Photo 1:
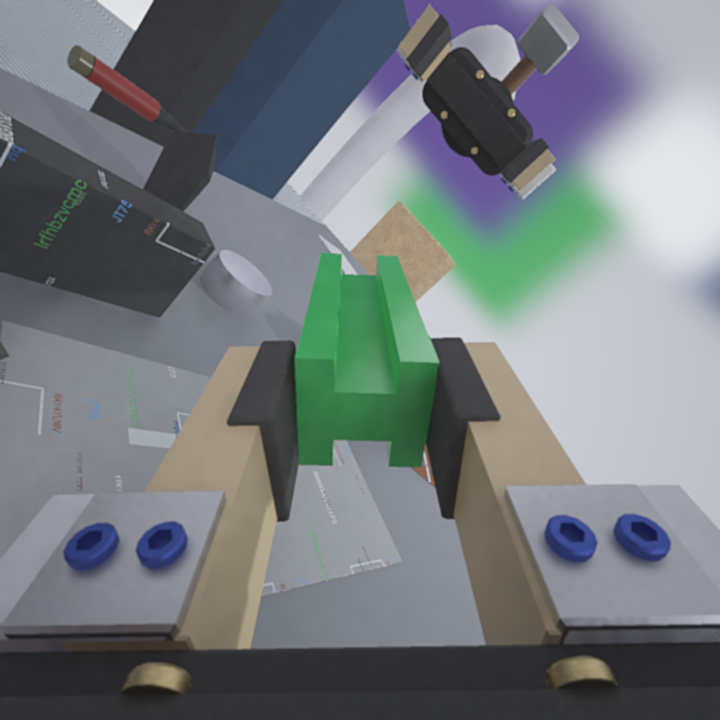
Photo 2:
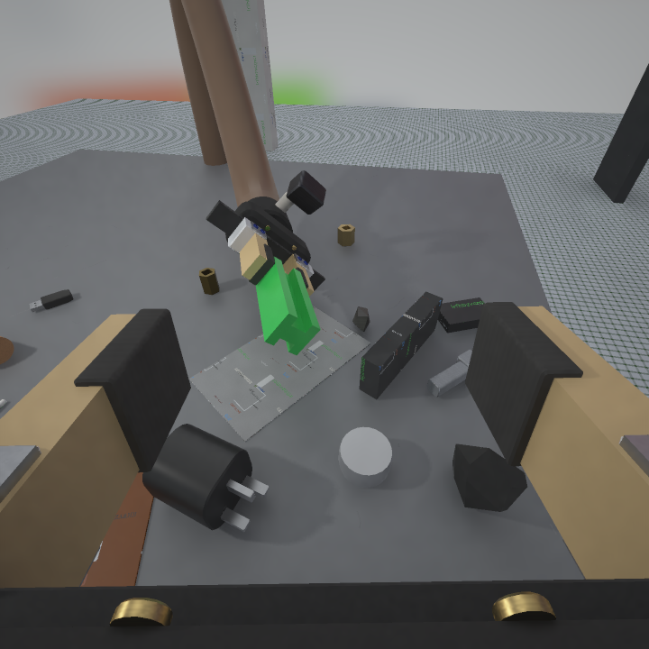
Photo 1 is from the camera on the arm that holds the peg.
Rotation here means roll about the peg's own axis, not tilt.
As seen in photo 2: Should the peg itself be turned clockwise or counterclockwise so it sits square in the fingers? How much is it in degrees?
4 degrees clockwise

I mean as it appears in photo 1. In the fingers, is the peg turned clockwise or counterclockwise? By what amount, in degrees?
4 degrees clockwise

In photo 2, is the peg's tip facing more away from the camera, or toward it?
Toward
